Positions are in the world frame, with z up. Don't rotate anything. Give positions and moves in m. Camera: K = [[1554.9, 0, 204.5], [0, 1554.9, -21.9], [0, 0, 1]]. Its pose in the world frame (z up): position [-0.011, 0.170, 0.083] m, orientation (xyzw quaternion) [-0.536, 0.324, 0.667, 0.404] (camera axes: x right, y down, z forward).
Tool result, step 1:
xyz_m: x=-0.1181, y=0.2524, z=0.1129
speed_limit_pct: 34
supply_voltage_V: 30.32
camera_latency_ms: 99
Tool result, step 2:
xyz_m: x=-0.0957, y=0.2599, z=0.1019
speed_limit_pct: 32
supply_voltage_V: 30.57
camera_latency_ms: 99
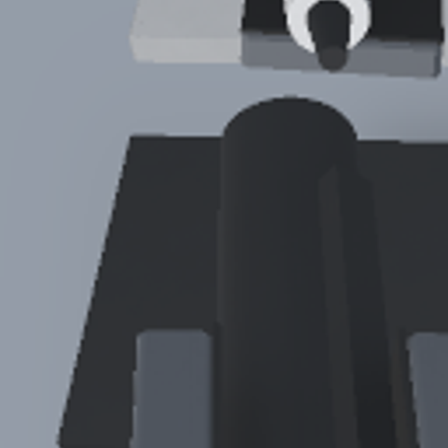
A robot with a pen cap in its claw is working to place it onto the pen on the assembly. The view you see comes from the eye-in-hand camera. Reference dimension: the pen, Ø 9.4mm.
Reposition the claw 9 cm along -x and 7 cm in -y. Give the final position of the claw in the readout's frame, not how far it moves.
x=-0.1857, y=0.1899, z=0.1019

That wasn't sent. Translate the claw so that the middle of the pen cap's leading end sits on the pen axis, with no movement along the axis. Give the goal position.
x=-0.0944, y=0.2608, z=0.0970

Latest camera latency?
99 ms

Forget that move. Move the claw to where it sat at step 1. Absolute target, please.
x=-0.1181, y=0.2524, z=0.1129
